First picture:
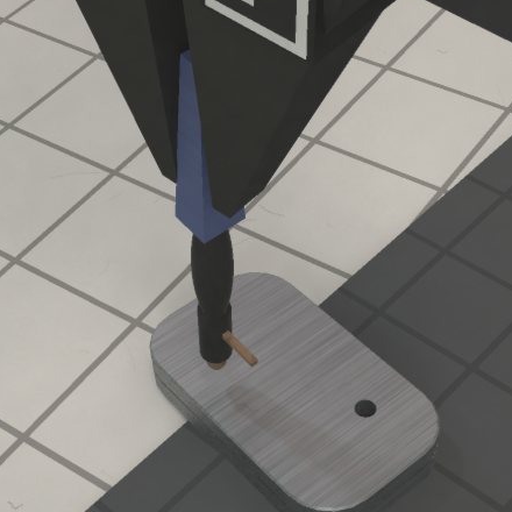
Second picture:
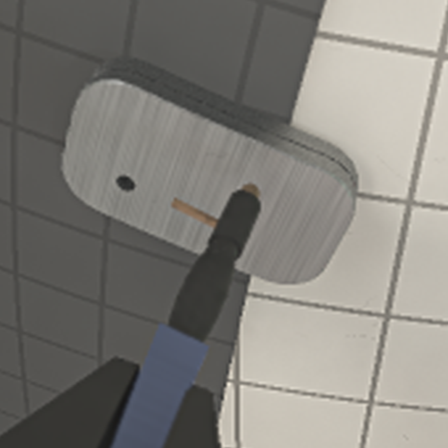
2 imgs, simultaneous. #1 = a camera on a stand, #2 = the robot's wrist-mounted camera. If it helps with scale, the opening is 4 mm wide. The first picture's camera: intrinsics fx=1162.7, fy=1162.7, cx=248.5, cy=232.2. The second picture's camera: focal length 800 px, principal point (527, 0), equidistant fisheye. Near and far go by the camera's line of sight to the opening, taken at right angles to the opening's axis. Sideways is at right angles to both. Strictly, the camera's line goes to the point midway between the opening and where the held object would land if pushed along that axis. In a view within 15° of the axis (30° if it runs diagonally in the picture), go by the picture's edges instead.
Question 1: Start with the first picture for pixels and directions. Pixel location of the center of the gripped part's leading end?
(216, 364)
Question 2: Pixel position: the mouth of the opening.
(365, 408)
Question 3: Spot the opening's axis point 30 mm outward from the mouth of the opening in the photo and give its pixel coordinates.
(367, 296)
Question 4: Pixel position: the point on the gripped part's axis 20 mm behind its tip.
(213, 297)
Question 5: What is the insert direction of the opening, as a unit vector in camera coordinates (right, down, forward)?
[0.06, 0.72, 0.69]
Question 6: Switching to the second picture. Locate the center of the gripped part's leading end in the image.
(252, 188)
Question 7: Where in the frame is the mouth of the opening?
(125, 183)
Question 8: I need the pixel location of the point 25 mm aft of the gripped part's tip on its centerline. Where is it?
(209, 280)
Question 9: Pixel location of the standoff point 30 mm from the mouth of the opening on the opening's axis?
(73, 292)
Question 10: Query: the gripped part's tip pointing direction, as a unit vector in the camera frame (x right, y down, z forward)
[-0.01, -0.37, 0.93]
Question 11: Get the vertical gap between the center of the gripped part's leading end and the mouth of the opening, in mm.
5
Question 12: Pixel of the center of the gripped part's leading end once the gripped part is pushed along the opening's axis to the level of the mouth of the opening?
(257, 171)
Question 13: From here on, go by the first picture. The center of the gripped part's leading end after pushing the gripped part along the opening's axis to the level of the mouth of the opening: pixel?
(218, 382)
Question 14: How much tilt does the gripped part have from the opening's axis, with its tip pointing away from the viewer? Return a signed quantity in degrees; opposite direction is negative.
4.8
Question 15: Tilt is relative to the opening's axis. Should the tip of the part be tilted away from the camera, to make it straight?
No
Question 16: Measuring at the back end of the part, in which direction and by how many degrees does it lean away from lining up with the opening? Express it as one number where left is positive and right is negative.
-2.9°
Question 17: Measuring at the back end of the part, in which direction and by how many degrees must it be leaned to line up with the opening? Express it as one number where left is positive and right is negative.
+2.9°
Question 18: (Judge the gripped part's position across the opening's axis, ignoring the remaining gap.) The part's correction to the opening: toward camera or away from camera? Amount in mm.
Toward camera, 8 mm.
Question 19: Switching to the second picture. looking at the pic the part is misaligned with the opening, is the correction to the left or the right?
to the left
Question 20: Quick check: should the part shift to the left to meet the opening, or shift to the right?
It should shift to the left.
